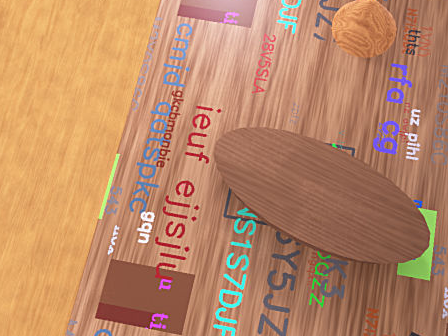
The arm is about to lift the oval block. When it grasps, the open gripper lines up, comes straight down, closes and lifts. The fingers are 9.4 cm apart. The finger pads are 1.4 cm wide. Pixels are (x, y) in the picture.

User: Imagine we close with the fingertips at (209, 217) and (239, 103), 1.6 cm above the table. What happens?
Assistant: It slips out as the fingers close.
